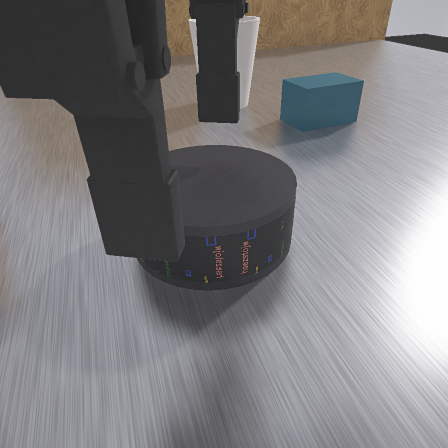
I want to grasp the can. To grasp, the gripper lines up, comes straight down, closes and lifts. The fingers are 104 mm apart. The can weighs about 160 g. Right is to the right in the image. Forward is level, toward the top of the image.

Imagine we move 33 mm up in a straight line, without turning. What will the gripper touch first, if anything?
Nothing
